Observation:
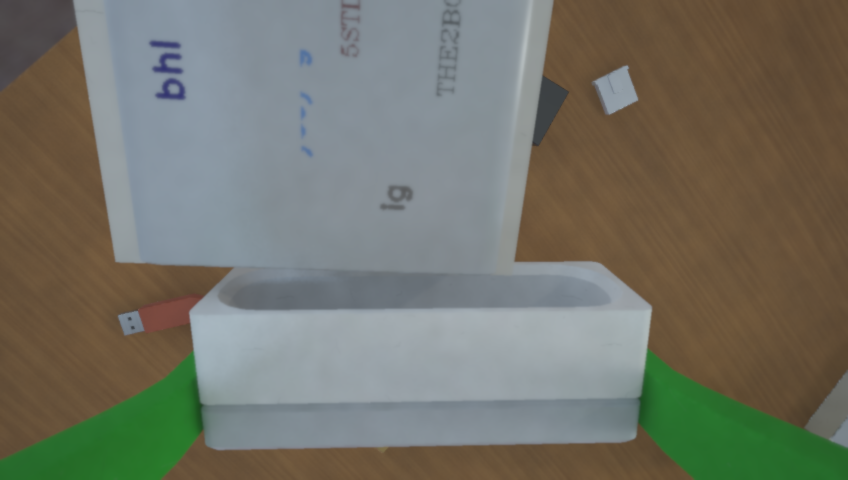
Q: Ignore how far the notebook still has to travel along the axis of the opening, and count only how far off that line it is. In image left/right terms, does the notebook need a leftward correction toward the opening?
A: No
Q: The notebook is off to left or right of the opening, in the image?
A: Left
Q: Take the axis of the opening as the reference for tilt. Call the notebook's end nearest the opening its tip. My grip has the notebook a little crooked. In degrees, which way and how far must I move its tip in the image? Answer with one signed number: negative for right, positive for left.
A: -3.3°
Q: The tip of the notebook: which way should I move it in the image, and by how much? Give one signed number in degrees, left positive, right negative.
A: -3.3°
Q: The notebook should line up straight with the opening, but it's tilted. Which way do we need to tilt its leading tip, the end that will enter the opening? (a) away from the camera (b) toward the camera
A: b
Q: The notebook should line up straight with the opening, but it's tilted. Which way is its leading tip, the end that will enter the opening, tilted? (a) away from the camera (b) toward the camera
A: a
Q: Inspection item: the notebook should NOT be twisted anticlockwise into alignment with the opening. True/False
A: True
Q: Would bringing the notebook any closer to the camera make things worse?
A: No
